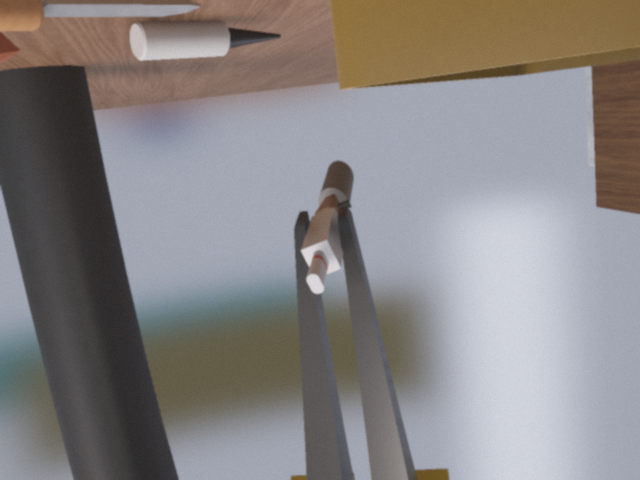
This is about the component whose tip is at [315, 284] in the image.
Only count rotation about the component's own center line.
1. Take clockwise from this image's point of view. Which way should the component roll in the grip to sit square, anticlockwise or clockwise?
Clockwise
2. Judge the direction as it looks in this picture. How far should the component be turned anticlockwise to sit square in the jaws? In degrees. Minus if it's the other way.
-17
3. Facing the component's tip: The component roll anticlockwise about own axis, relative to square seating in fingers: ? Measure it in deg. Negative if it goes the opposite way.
17
